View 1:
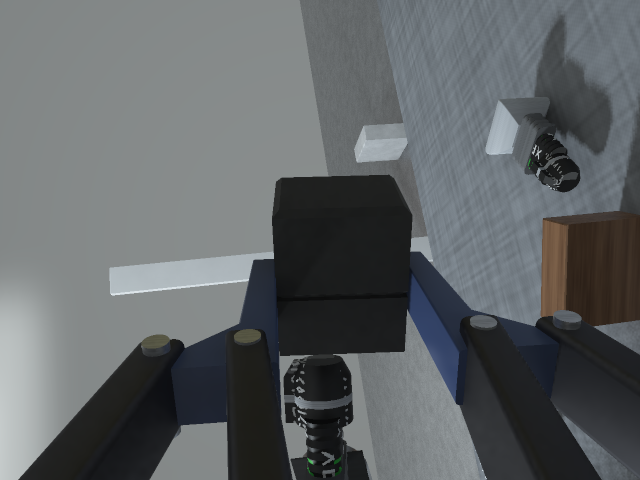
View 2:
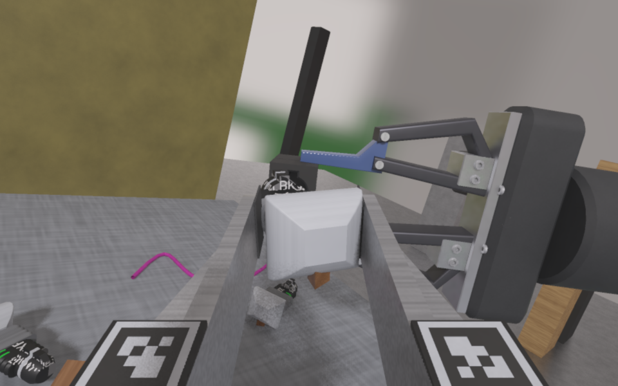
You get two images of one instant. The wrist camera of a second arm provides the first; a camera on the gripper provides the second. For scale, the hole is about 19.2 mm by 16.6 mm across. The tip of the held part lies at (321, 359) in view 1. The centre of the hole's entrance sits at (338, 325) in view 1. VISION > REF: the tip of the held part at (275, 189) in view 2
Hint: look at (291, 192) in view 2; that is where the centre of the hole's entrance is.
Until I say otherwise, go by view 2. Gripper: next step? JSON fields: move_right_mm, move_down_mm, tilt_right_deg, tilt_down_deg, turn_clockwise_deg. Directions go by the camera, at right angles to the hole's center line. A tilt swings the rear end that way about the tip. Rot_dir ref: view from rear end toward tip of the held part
{"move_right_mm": 5.9, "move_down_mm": 5.1, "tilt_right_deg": -22, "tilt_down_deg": -4, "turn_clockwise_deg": 6}
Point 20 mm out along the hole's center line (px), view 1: (338, 386)
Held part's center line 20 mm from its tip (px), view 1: (325, 429)
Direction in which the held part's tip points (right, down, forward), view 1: [-0.05, -1.00, -0.05]
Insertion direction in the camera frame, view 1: [-0.02, -0.91, -0.42]
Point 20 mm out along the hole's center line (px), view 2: (286, 202)
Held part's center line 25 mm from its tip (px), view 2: (289, 205)
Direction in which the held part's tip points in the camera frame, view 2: [-0.32, -0.27, 0.91]
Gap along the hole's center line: 15.5 mm
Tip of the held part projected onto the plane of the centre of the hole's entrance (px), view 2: (279, 183)
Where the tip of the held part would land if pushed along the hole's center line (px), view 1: (320, 312)
